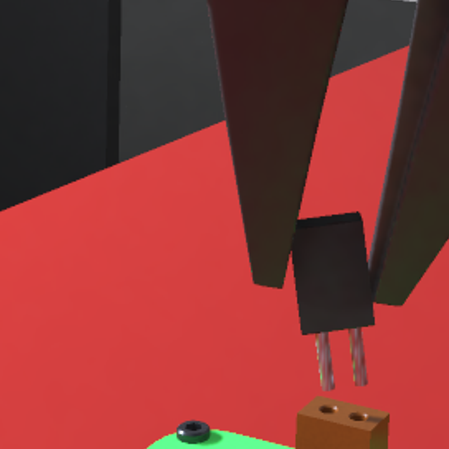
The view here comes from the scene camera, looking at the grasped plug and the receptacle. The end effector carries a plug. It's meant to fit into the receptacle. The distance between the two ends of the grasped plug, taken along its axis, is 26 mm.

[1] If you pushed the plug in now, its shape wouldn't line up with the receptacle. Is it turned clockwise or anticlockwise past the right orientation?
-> It's turned anticlockwise past it.
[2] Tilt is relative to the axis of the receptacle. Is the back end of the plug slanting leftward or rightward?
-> It slants leftward.
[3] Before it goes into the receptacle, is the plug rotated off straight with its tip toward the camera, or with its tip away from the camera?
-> It's rotated with its tip toward the camera.
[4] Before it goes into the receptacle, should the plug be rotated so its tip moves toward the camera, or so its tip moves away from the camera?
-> It should be rotated so its tip moves away from the camera.
